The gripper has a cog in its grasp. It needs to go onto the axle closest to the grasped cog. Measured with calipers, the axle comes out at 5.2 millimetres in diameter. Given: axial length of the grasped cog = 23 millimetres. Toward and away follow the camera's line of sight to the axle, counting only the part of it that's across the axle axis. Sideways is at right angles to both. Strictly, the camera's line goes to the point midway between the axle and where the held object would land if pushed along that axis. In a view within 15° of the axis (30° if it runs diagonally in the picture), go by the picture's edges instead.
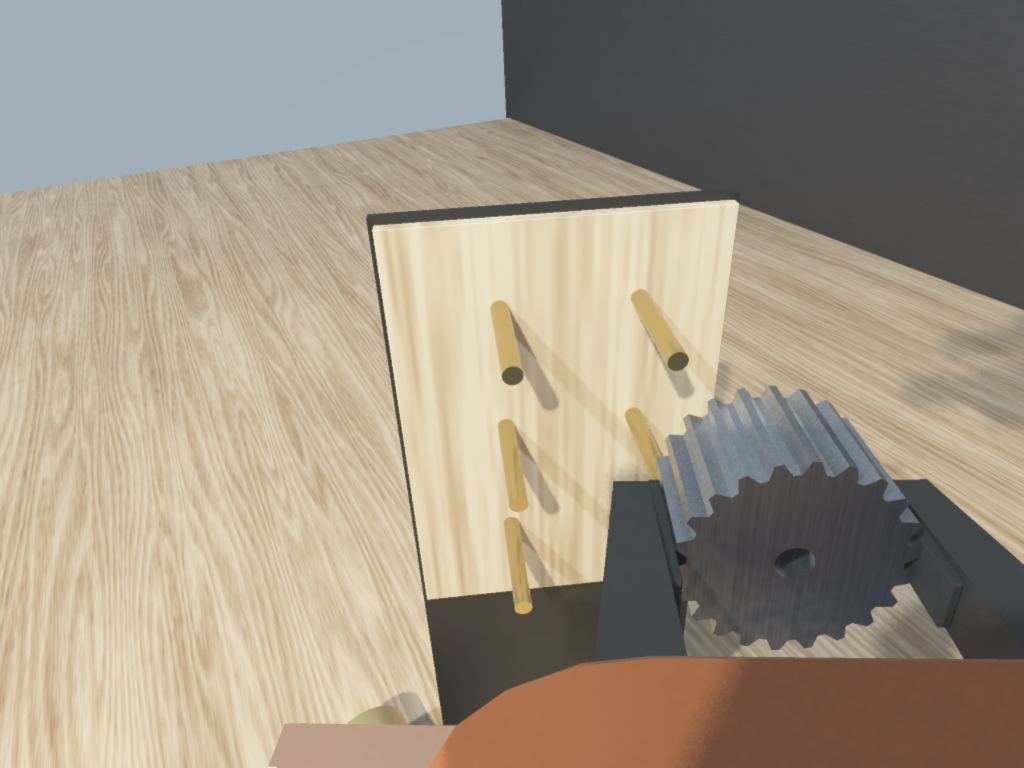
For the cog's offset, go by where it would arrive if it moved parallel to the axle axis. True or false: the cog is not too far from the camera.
True

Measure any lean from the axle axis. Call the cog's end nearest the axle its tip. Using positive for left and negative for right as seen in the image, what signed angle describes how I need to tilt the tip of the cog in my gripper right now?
5°

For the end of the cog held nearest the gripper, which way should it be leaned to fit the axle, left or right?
right

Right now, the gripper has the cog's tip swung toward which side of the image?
Right

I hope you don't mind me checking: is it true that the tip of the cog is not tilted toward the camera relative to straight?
Yes

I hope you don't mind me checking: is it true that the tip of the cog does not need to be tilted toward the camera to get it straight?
No

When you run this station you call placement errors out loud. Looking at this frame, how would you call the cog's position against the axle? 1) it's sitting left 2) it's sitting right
2
